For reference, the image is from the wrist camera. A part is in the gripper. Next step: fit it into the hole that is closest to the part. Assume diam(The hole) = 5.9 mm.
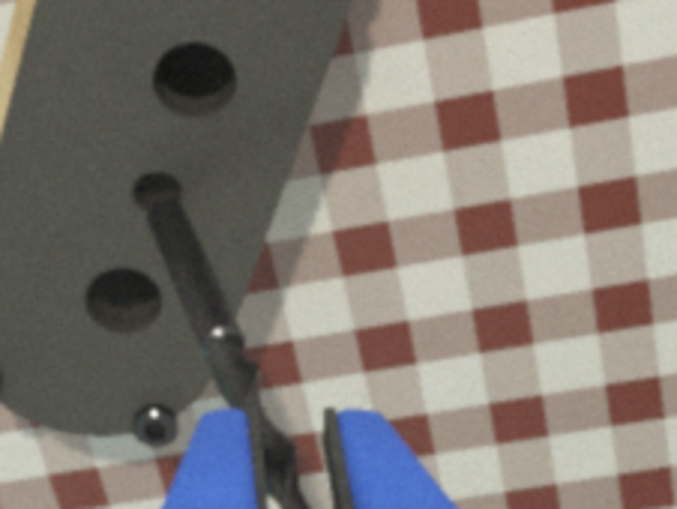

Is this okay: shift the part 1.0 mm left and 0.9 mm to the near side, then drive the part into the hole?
Not yet. Swing the part's tail end 15.4 degrees left, pivoting on its leading end. Then make that move, and guide it straight in.
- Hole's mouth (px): [157, 195]
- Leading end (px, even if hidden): [164, 213]
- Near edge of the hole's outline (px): [159, 174]
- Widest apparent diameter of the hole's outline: 48 px
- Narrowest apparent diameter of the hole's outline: 41 px
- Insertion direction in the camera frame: [0.04, -0.39, 0.92]
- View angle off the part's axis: 33.1 degrees
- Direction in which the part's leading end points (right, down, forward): [-0.23, -0.37, 0.90]
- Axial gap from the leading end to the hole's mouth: 2.7 mm
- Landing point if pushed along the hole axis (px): [165, 202]
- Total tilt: 15.5 degrees
